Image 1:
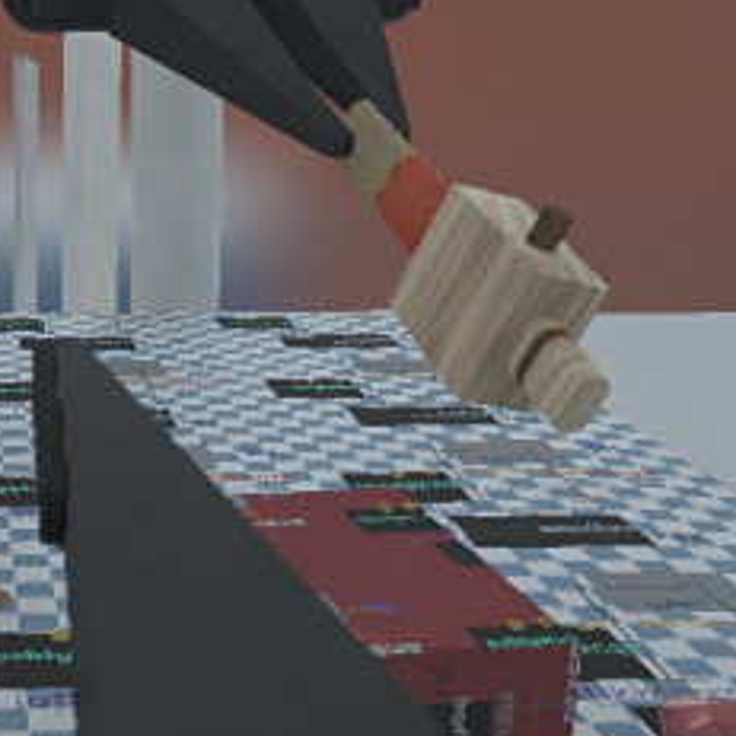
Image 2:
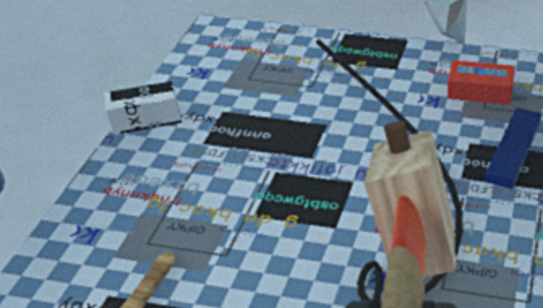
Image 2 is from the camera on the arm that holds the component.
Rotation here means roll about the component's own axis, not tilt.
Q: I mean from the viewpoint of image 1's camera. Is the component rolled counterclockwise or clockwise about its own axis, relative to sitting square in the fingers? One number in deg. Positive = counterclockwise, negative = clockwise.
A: -15
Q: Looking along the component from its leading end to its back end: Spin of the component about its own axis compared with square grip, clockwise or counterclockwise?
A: clockwise
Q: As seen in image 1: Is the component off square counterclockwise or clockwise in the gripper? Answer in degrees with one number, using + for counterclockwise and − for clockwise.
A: -15
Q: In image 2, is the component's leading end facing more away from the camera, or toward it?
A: away
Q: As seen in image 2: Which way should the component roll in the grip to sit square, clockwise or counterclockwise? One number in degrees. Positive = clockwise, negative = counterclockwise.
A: 15
